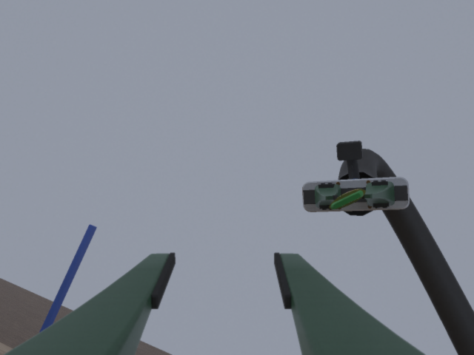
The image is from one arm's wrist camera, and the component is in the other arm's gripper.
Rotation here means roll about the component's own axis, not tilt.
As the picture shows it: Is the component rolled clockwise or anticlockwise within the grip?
Anticlockwise
